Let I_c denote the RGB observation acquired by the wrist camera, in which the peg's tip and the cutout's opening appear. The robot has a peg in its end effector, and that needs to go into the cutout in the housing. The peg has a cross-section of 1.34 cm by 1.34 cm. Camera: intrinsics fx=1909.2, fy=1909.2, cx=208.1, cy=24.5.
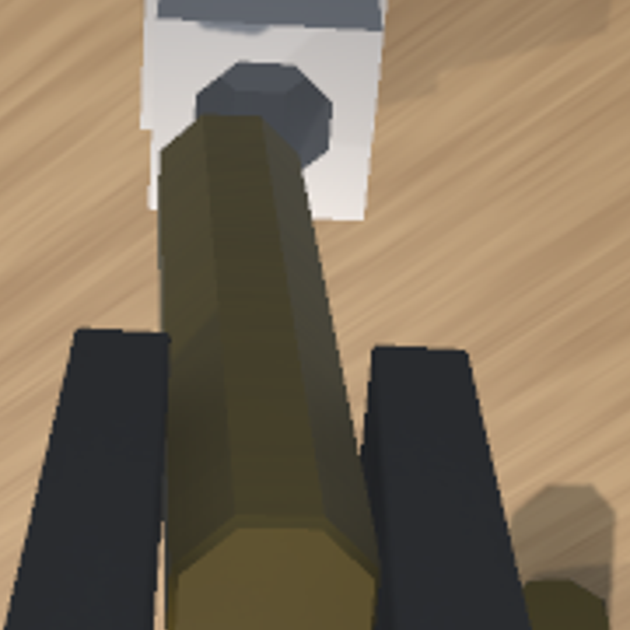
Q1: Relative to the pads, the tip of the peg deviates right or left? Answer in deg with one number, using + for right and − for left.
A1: -3
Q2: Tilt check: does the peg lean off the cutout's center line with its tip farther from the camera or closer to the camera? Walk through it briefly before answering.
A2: Tip at [227, 177]
50 mm back along its center line: [257, 458]
If it were straight, that would be at [213, 544]
The difference has a component of 80.6 px closer to the camera
At about 10.64 px/mm, that's 80.6 / 10.64 = 7.6 mm
Its back end leans asin(7.6 / 50) = 9° that way, so its tip points farther from the camera
So: Farther
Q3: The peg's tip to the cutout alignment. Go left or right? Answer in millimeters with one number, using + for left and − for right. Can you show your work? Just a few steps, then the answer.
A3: Tip at [227, 177], cutout at [262, 122]
Gap along the axis ≈ 10.5 mm
Pushed straight in, it lands at [230, 121]
Its miss has a component of 32.7 px left
Scale that way ≈ 9.9 px/mm
Offset = 32.7 / 9.9 = 3.3 mm
So: -3.3
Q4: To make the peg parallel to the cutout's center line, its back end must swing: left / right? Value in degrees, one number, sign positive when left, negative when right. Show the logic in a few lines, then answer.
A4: Tip at [227, 177]
50 mm back along its center line: [257, 458]
If it were straight, that would be at [213, 544]
The difference has a component of 42.5 px right
At about 13.84 px/mm, that's 42.5 / 13.84 = 3.1 mm
Its back end leans asin(3.1 / 50) = 4° that way, so its tip points left
So: 4
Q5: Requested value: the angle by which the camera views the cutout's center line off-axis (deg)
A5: 31
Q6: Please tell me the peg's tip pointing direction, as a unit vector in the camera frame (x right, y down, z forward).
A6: [-0.03, -0.33, 0.94]
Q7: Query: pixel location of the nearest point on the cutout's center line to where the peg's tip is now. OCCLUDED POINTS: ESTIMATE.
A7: [262, 178]
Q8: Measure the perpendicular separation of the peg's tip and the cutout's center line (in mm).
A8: 3.3
